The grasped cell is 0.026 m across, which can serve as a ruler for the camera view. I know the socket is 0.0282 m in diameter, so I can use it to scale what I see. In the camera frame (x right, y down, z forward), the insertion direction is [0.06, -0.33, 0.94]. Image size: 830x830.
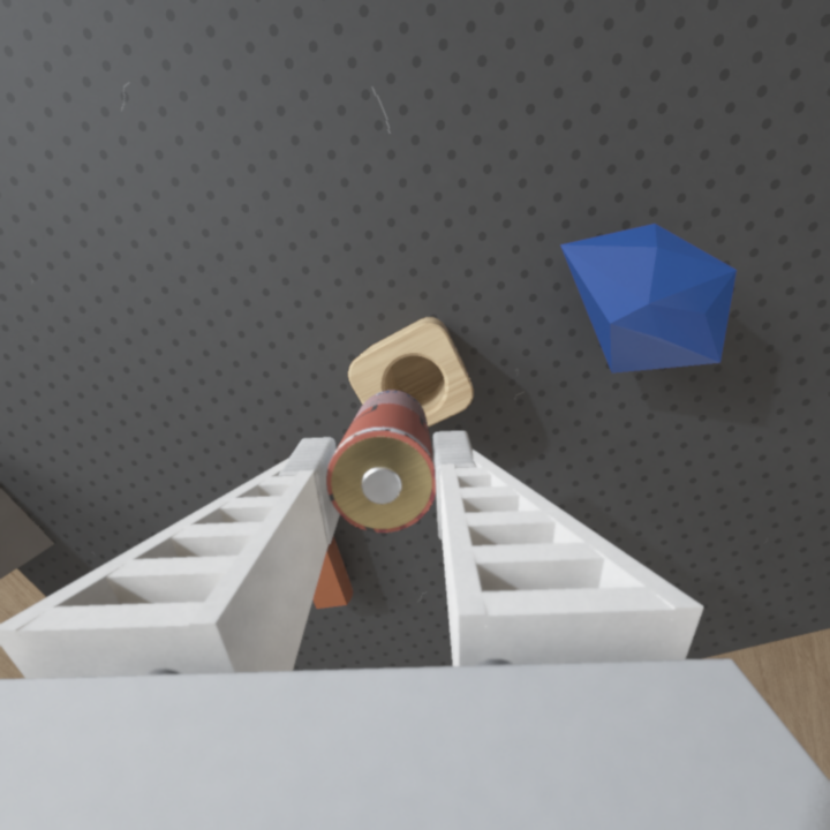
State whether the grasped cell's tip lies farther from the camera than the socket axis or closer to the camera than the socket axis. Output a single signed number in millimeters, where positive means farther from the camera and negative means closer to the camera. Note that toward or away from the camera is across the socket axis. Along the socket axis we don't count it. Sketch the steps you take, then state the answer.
Leading end at (392, 424), socket at (414, 386)
Gap along the axis ≈ 35.7 mm
Pushed straight in, it lands at (401, 397)
Its miss has a component of 13.7 px farther from the camera
Scale that way ≈ 2.08 px/mm
Offset = 13.7 / 2.08 = 6.6 mm
=> 6.6

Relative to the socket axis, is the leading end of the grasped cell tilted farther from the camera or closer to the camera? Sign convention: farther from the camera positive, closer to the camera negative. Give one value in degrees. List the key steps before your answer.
Leading end at (392, 424)
50 mm back along its center line: (381, 484)
If it were straight, that would be at (366, 500)
The difference has a component of 18.6 px closer to the camera
At about 3.66 px/mm, that's 18.6 / 3.66 = 5.1 mm
Its back end leans asin(5.1 / 50) = 6° that way, so its leading end points farther from the camera
=> 6

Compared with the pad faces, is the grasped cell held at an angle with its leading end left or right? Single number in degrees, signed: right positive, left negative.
-2

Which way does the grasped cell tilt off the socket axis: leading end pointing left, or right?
Left
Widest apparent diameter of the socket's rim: 61 px
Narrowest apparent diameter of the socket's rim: 59 px
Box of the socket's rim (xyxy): [384, 356, 445, 415]
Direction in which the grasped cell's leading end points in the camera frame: [-0.01, -0.25, 0.97]
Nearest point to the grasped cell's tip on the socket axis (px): (408, 411)
